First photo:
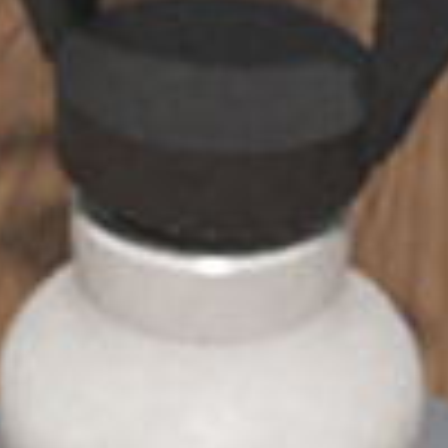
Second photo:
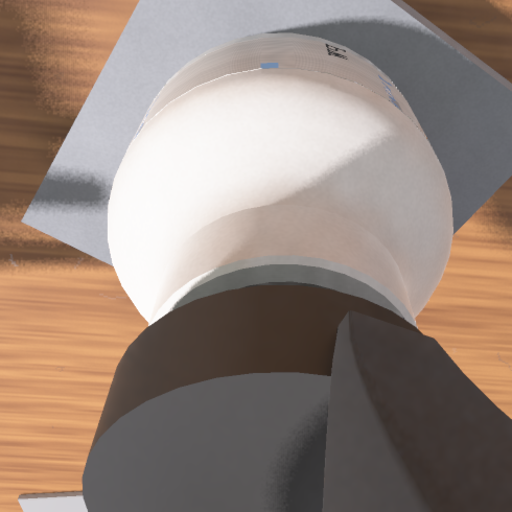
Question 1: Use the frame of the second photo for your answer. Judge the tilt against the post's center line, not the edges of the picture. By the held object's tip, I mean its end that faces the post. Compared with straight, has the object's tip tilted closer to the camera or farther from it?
Closer to the camera.

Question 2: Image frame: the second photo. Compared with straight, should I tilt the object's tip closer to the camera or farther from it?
Farther from the camera.

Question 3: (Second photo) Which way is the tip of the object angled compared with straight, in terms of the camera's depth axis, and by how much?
Toward the camera, 2°
